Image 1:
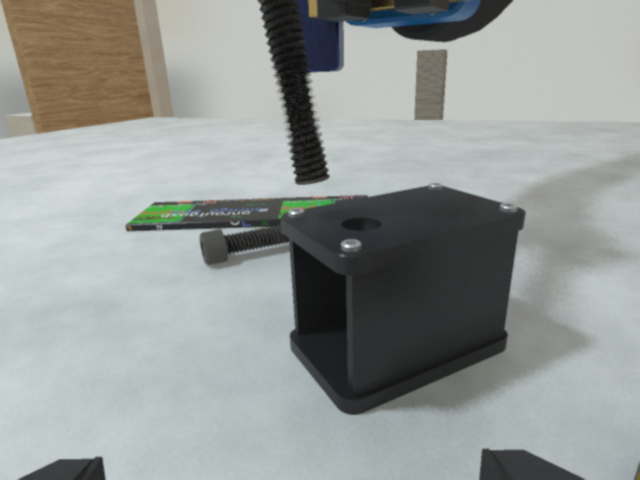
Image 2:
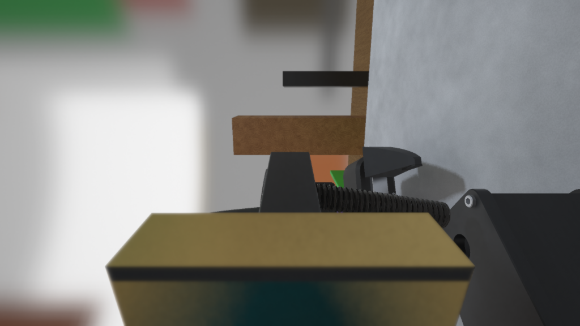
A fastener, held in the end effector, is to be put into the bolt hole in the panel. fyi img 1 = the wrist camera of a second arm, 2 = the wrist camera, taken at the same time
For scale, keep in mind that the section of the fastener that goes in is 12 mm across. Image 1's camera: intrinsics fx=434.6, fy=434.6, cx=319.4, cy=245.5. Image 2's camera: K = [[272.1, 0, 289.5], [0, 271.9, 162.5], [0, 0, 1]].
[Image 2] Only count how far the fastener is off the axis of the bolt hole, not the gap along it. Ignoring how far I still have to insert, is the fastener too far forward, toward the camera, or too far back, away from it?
It's too far forward.

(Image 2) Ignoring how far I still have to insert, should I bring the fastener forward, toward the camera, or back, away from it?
I should bring it back.

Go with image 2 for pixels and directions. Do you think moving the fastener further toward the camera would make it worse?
Yes

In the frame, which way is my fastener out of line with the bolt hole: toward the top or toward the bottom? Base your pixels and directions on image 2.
top

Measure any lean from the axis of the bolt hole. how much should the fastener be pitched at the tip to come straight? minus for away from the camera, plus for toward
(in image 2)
+4°

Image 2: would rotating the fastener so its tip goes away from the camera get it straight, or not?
no

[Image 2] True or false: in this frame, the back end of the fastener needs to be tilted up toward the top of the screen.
False

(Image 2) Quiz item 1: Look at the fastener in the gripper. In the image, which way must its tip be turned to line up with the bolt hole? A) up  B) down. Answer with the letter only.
A
